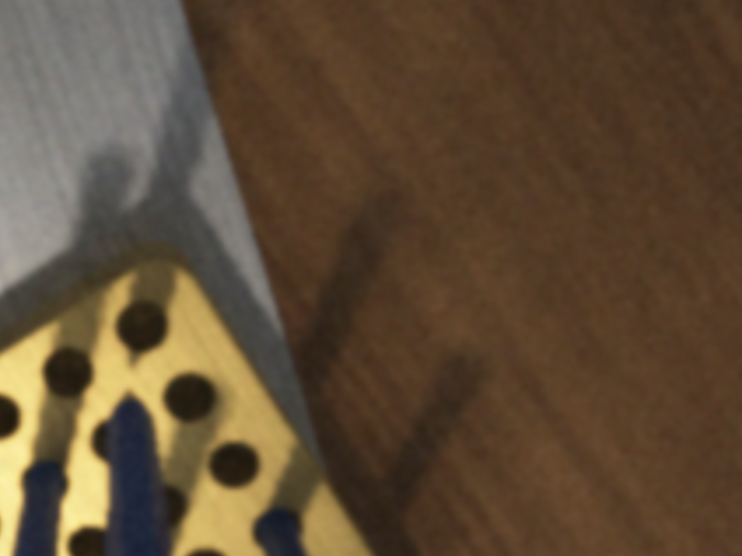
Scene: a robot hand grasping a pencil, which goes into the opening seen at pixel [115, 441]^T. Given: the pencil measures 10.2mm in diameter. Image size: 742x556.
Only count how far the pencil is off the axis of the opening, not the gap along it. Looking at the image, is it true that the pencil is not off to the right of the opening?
No
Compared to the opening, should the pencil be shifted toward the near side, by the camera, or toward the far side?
Toward the far side, 15 mm.
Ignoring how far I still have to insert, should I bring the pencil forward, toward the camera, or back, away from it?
I should bring it back.
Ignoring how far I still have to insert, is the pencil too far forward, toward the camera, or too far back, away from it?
It's too far forward.
